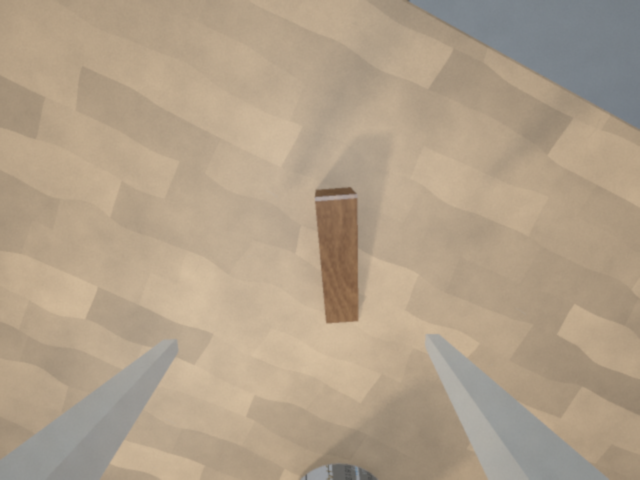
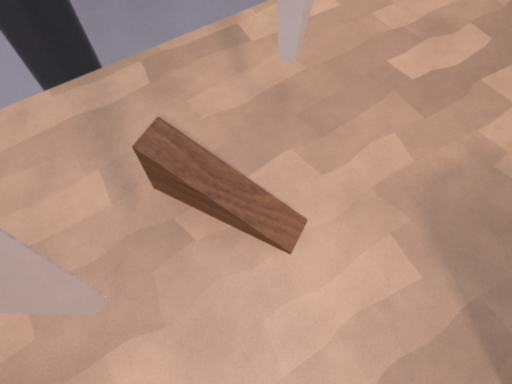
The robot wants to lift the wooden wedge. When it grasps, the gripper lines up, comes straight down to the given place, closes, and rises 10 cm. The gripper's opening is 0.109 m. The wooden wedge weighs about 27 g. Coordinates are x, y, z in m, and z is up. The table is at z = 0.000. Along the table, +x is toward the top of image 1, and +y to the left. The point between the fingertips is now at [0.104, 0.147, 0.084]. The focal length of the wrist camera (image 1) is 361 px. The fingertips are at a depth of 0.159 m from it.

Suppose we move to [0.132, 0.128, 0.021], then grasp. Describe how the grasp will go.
It's held firmly, and lifts cleanly.

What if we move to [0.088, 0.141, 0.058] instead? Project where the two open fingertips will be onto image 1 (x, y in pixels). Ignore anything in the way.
[210, 346] and [419, 342]

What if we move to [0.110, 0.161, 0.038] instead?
[182, 294] and [377, 289]

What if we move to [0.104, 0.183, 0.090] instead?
[88, 353] and [345, 348]

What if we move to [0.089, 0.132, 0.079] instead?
[218, 368] and [453, 363]
